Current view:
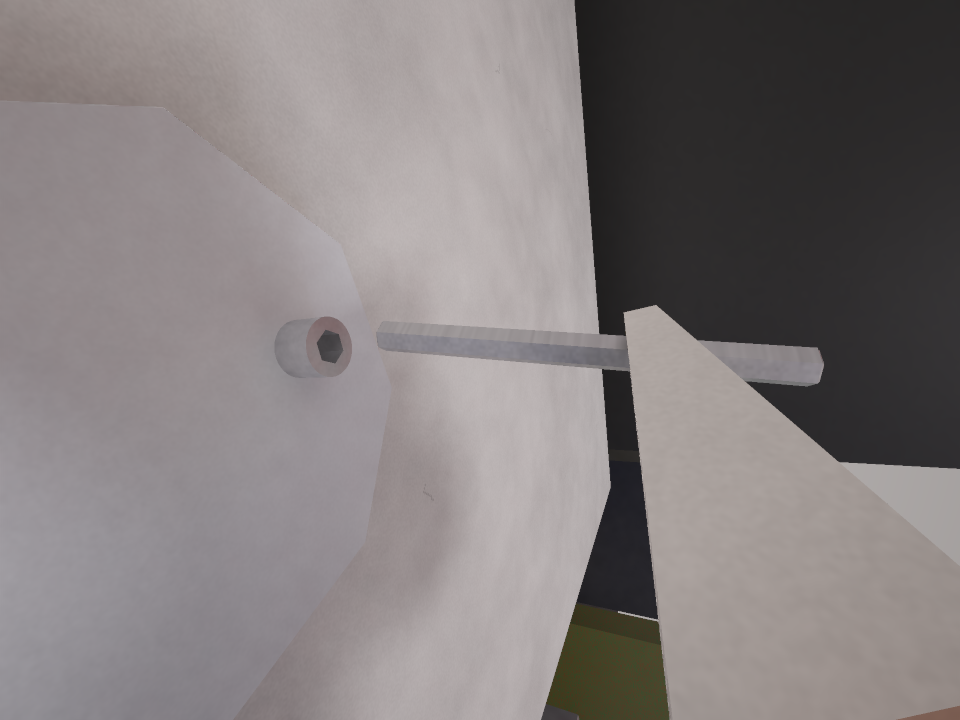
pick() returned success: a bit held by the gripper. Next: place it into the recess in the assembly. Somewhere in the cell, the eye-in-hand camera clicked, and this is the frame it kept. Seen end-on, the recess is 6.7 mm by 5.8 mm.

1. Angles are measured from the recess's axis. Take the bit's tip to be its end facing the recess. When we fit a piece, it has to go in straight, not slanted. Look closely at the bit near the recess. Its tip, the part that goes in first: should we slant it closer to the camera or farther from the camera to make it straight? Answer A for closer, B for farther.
B
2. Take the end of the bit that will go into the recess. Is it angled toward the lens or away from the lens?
Toward the lens
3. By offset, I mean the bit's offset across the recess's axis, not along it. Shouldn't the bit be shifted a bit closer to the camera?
Yes
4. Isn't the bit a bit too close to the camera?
No
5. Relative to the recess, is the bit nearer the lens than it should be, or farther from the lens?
Farther
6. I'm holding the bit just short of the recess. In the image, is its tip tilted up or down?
Up
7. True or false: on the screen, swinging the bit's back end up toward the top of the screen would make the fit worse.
False
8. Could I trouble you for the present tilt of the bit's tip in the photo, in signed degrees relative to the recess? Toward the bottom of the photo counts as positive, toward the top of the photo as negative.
-8°
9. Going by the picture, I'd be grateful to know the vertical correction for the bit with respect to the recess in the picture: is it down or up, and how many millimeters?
Down, 1 mm
